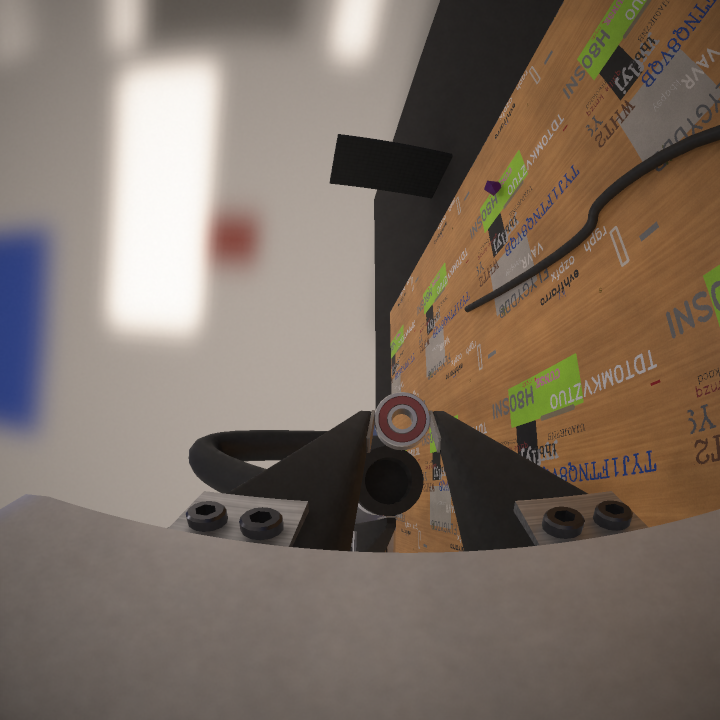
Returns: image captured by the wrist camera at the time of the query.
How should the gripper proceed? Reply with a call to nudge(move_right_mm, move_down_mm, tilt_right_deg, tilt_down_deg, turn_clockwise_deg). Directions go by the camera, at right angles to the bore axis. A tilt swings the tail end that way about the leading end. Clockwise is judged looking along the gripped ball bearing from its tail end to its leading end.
nudge(-0.8, 17.2, 9, -1, 0)
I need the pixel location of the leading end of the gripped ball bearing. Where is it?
(401, 423)
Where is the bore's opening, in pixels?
(388, 480)
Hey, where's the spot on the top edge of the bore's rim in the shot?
(388, 457)
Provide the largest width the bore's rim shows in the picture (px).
47 px
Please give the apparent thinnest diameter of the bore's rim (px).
47 px
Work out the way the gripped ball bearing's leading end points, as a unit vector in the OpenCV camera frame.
[0.08, 0.37, 0.93]
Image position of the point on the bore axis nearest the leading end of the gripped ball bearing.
(400, 474)
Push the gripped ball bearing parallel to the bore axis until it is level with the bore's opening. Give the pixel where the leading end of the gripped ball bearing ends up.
(390, 437)
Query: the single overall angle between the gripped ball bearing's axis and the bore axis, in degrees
9°
